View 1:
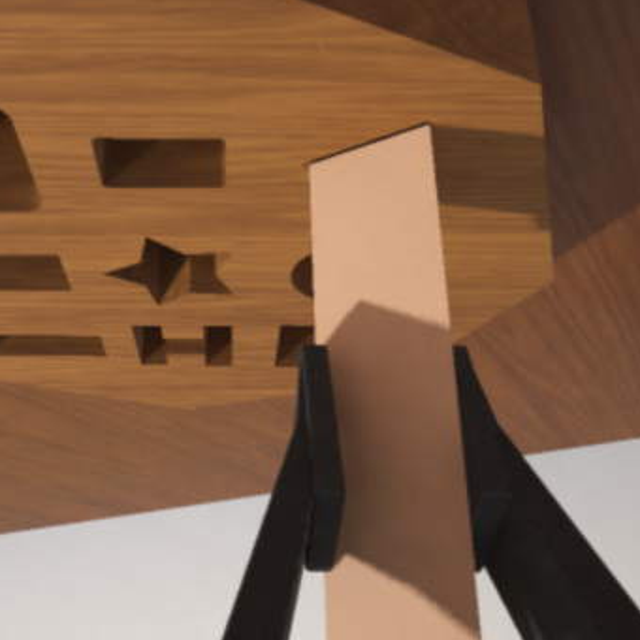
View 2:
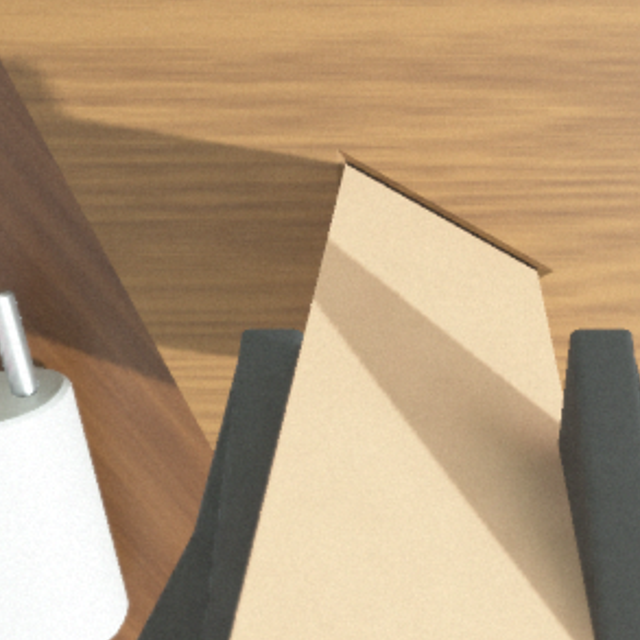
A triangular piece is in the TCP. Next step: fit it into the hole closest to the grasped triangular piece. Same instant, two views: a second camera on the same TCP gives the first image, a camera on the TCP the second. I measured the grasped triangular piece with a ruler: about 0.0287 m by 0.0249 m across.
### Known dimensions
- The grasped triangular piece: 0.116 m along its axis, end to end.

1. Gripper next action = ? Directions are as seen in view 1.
It's lined up and straight, so slide it straight in.
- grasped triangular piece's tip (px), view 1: (379, 165)
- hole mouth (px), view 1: (379, 165)
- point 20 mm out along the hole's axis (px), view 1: (384, 238)
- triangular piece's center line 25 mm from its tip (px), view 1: (386, 258)
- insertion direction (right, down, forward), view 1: [0.01, -0.93, 0.36]
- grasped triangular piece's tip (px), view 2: (411, 271)
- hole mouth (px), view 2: (411, 270)
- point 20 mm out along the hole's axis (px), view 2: (409, 325)
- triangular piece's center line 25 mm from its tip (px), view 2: (407, 342)
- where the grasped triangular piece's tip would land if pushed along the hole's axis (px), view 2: (411, 271)
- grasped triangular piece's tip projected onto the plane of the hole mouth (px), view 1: (379, 164)
